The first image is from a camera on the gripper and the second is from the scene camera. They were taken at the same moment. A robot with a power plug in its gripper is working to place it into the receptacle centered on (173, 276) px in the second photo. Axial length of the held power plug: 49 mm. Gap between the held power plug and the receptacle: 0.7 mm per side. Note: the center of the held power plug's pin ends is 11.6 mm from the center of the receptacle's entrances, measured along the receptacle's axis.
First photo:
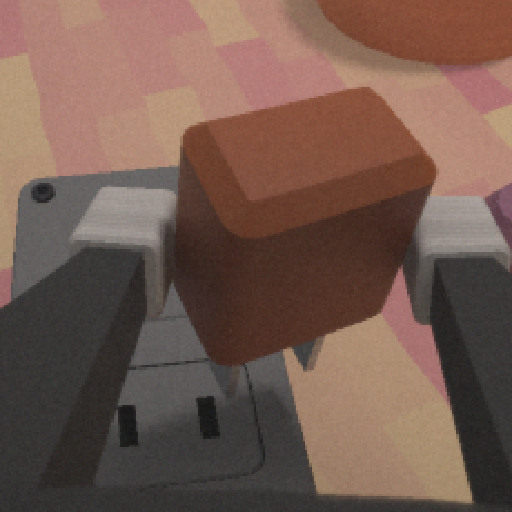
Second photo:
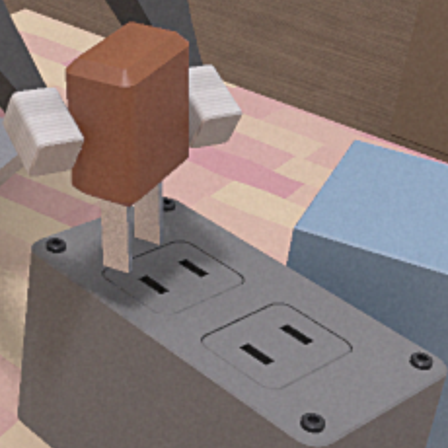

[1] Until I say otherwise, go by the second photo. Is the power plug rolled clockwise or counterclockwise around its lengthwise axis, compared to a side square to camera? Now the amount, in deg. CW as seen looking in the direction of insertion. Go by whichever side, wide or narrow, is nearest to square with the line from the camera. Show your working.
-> Across its bottom, its midline runs from [121, 250] to [146, 258]
Square to the camera, that would run from [119, 254] to [148, 254]
So it's rolled about 33° clockwise
=> Clockwise, 33 deg
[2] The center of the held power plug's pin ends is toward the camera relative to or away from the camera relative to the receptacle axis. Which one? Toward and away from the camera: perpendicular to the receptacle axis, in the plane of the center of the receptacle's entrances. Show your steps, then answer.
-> The second photo: bottom at [133, 254], receptacle at [173, 276]
The first photo: bottom at [261, 368], receptacle at [167, 421]
Let g be the gap along the axis, d the offset away from the second photo's camera, and s the offset to the right in the second photo
s ≈ -9.4 mm
In the second photo it looks 3.4 mm out along the axis: 0.85 g + 0.53 d + 0.01 s = 3.4
In the first photo it looks 15.2 mm across the axis (right is positive): -0.81 d - 0.58 s = 15.2
Solving: g = 11.6 mm, d = -12.0 mm
=> Toward
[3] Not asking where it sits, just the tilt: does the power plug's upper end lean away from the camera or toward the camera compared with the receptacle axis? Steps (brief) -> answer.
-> If it were straight, the power plug would be seen about 59° from end-on
It's seen about 57° from end-on
Its upper end leans 59 - 57 = 2° toward the camera, so its bottom points away from the camera
=> Toward
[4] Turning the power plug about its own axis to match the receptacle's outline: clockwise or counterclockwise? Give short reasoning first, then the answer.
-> Across its bottom, its midline runs from [121, 250] to [146, 258]
Matched to the receptacle, that would run from [123, 248] to [143, 260]
So it's rolled about 15° counterclockwise
=> Clockwise
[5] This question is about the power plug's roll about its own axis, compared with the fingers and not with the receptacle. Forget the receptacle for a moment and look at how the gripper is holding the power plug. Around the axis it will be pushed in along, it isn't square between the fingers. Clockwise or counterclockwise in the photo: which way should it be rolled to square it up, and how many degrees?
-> clockwise, 28 degrees
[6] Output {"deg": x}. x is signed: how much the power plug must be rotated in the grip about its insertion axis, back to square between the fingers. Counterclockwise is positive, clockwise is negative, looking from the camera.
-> {"deg": -28}
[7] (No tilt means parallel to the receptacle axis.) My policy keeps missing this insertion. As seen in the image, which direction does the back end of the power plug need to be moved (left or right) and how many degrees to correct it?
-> Right, 7 degrees
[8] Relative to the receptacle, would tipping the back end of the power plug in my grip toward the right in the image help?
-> Yes
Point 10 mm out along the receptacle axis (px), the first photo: [160, 392]
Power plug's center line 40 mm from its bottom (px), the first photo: [301, 197]
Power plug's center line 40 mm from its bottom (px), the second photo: [128, 86]
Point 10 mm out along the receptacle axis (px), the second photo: [179, 238]
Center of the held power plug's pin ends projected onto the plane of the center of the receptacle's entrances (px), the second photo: [127, 299]
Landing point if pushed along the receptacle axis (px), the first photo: [262, 404]
